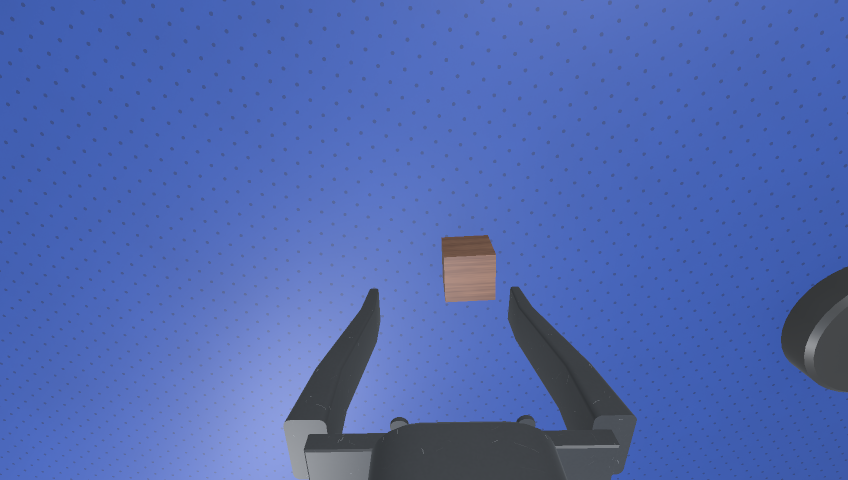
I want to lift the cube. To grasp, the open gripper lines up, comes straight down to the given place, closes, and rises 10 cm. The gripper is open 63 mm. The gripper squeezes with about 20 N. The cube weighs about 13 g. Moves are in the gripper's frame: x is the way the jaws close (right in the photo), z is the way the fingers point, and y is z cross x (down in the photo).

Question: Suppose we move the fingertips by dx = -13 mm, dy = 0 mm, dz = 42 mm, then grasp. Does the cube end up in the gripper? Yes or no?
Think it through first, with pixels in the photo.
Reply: Open fingertips: (364, 267) and (472, 265)
Their height above the table: 8 mm
Way in: a finger hits the cube at (484, 265).
Answer: No
